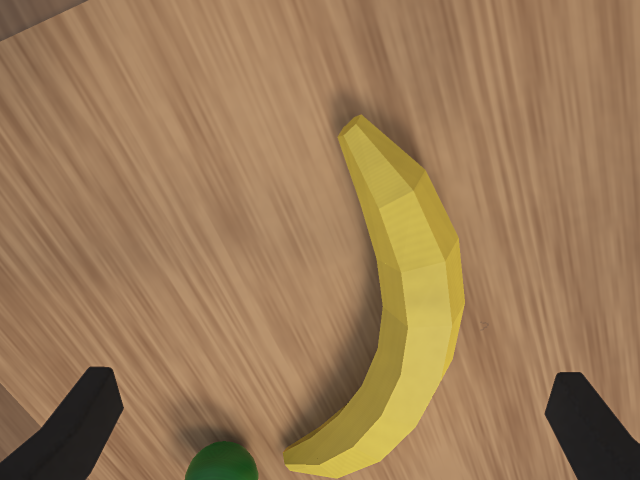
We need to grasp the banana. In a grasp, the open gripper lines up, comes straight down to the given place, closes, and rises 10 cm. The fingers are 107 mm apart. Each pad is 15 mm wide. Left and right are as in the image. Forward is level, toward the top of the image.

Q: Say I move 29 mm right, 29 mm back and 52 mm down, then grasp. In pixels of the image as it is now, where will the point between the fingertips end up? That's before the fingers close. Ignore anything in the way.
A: (409, 346)

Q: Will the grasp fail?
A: No.
